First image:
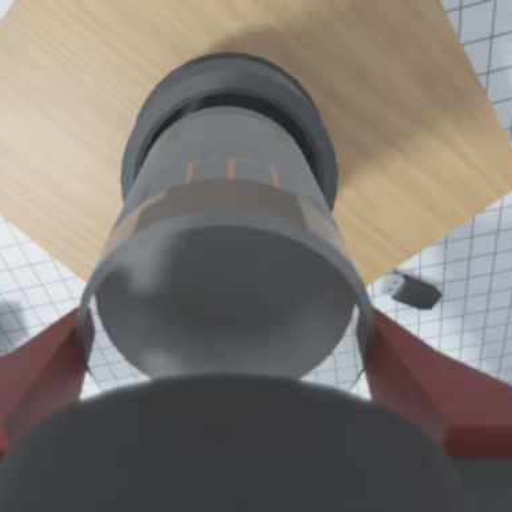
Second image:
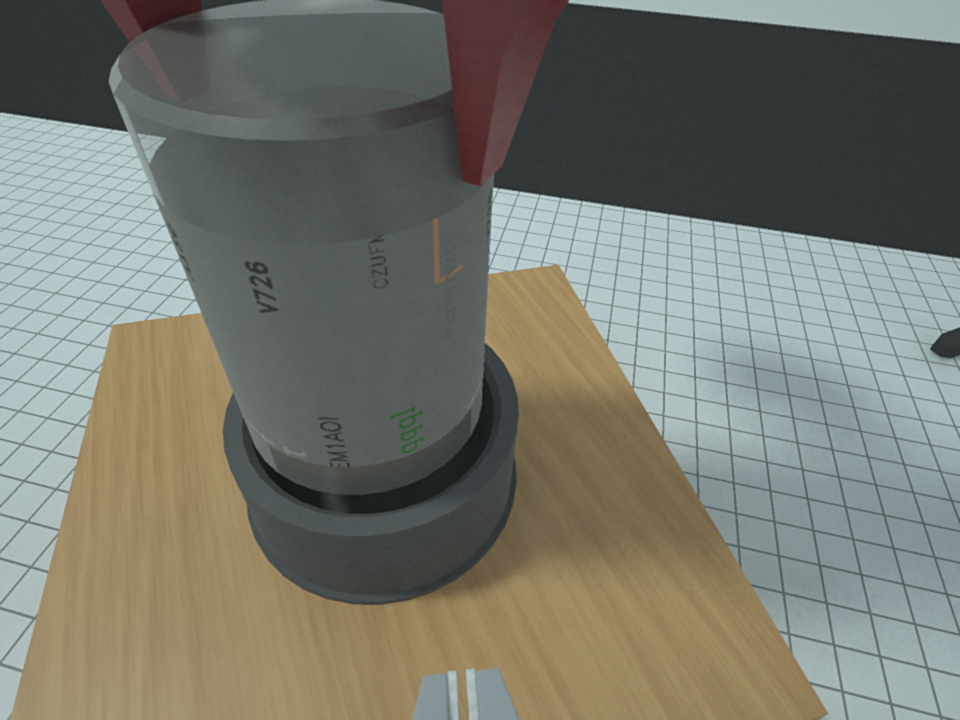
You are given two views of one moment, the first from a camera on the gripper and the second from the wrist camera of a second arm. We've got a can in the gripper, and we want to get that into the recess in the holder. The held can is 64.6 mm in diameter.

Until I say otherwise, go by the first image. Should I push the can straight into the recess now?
Yes. It's lined up and straight, so slide it straight in.
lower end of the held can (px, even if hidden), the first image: [225, 197]
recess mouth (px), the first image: [229, 193]
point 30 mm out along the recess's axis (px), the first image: [229, 226]
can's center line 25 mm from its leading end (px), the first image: [225, 224]
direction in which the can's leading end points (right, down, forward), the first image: [0.00, -0.60, 0.80]
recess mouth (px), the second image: [374, 403]
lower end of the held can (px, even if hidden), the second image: [368, 399]
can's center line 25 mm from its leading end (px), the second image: [358, 335]
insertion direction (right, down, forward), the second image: [-0.03, 0.70, 0.71]
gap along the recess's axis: 2 mm
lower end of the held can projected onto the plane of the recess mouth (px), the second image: [368, 403]
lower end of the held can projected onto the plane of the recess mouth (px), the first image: [225, 196]
